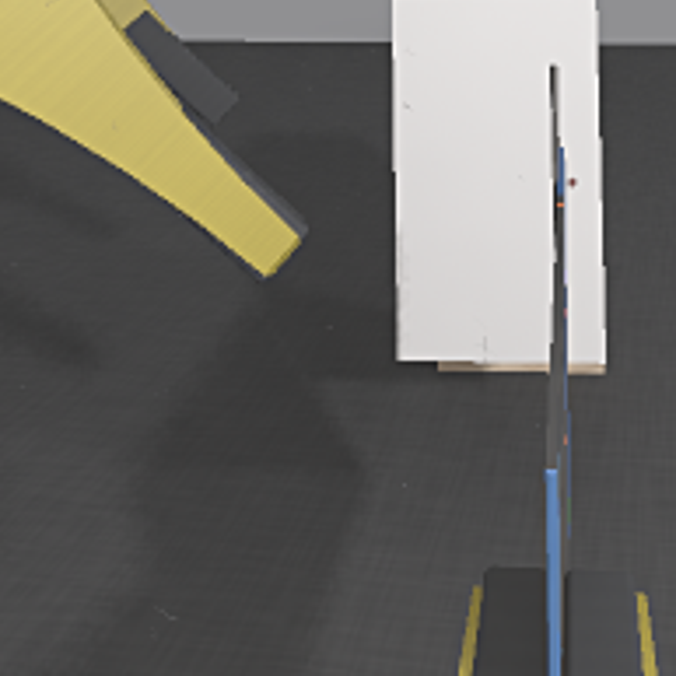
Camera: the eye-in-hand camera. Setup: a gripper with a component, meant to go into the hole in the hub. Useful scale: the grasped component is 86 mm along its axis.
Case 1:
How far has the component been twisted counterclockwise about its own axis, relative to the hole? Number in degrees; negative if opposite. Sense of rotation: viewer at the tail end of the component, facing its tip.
-1
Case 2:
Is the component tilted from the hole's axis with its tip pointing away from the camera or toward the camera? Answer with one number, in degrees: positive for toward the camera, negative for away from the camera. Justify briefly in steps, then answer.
Tip at [564, 311]
50 mm back along its center line: [561, 517]
If it were straight, that would be at [561, 517]
The difference has a component of 0.0 px away from the camera
At about 9.25 px/mm, that's 0.0 / 9.25 = 0.0 mm
Its tail end leans asin(0.0 / 50) = 0° that way
So: 0
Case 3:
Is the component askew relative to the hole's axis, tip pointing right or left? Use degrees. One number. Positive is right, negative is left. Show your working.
Tip at [564, 311]
50 mm back along its center line: [561, 517]
If it were straight, that would be at [561, 517]
The difference has a component of 0.0 px right
At about 8.97 px/mm, that's 0.0 / 8.97 = 0.0 mm
Its tail end leans asin(0.0 / 50) = 0° that way
So: 0
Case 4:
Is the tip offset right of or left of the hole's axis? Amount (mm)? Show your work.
Tip at [564, 311], hole at [556, 181]
Gap along the axis ≈ 66.9 mm
Pushed straight in, it lands at [566, 181]
Its miss has a component of 9.4 px right
Scale that way ≈ 4.2 px/mm
Offset = 9.4 / 4.2 = 2.2 mm
So: Right, 2.2 mm
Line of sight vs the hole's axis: 18°
